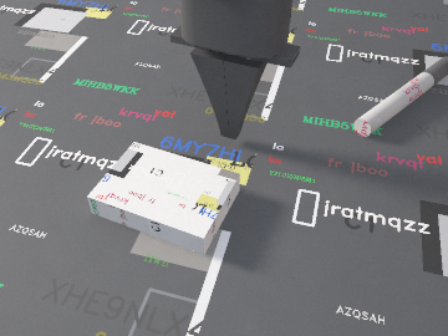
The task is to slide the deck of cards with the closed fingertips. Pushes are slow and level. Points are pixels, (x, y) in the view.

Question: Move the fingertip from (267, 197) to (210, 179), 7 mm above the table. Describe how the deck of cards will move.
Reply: It slides, and turns counterclockwise by about 15° (seen from above).

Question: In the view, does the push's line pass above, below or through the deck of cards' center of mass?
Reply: Above it

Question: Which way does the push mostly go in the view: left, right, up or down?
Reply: left
